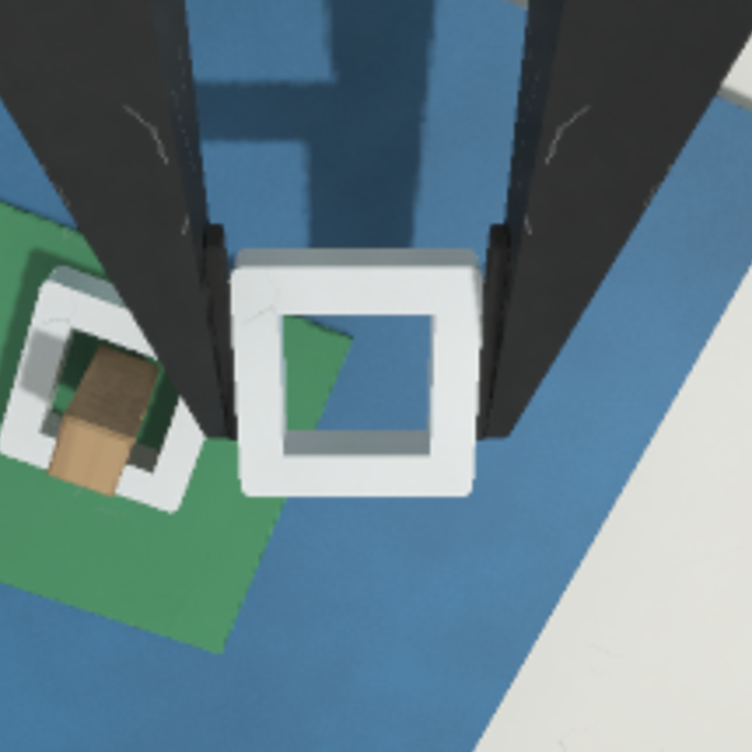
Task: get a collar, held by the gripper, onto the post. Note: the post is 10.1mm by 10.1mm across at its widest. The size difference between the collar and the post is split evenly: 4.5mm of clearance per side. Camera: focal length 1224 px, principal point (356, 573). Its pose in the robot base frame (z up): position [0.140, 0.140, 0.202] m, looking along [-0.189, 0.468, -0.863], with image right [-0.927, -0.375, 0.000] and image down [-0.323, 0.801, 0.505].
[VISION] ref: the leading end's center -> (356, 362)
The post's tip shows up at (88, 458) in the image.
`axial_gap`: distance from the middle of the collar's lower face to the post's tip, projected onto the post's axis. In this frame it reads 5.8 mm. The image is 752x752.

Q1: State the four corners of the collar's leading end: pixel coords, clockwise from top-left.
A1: (235, 247), (477, 247), (466, 467), (246, 467)
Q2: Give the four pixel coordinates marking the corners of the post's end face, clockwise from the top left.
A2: (66, 421), (126, 442), (109, 494), (50, 473)
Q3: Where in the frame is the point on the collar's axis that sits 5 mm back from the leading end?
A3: (356, 376)
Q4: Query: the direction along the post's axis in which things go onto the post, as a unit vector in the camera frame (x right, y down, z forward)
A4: [0.00, -0.50, 0.86]
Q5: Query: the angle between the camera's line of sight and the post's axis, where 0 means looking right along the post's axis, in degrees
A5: 28
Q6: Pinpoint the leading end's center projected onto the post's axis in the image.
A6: (80, 475)
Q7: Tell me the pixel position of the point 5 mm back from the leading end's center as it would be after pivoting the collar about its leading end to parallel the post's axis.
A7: (356, 376)
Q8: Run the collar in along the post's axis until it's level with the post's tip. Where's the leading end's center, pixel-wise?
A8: (356, 347)
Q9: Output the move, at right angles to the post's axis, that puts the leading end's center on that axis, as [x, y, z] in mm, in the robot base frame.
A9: [29.4, 29.7, 0.0]
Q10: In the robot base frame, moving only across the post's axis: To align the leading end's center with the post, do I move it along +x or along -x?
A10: +x
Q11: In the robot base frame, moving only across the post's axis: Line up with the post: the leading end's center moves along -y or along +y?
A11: +y
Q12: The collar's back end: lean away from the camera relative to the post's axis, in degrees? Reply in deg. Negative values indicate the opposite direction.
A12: 0
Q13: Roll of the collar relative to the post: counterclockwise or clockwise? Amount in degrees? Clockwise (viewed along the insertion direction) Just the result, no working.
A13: 22° counterclockwise
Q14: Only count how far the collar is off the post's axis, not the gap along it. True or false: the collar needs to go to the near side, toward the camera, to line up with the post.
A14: False
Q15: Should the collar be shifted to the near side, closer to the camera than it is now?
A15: No
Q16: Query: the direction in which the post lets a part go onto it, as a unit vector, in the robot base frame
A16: [0.00, 0.00, -1.00]
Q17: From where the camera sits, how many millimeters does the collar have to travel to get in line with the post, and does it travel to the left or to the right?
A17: 32.3 mm, to the left
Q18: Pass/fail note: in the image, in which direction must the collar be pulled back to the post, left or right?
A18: Left
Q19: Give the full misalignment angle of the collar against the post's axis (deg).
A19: 0
